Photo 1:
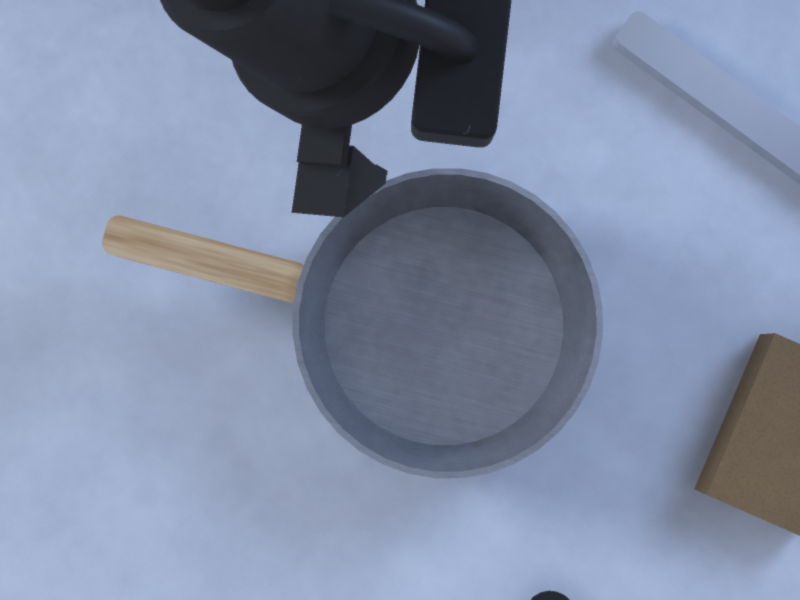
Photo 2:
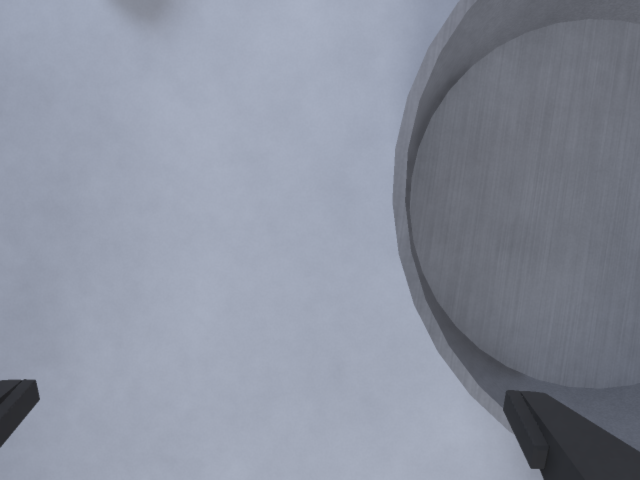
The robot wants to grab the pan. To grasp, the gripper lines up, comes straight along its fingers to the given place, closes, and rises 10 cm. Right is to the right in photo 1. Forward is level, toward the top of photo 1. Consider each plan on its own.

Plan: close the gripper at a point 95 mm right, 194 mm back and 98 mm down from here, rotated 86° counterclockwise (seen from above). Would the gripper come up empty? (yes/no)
yes

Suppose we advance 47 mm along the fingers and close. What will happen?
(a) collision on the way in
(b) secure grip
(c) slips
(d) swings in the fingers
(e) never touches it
e

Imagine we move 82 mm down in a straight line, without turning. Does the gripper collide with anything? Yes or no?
Yes

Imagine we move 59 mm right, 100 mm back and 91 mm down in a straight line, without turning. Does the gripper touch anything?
Yes

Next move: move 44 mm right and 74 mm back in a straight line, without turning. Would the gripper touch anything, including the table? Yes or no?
No
